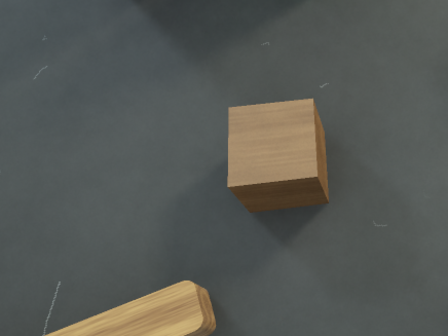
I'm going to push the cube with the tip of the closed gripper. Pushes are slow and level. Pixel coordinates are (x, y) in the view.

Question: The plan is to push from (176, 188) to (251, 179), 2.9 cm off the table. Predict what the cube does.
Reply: It slides, and turns counterclockwise by about 25° (seen from above).
